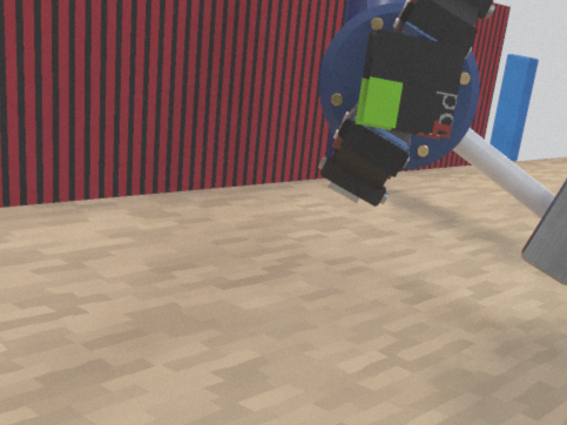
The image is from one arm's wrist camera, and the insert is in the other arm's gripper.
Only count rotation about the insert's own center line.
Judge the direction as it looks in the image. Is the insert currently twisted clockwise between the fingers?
no

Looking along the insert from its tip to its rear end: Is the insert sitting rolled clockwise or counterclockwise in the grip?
counterclockwise

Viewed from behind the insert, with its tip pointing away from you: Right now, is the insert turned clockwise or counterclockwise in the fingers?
clockwise

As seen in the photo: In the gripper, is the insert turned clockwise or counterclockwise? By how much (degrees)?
counterclockwise, 20 deg
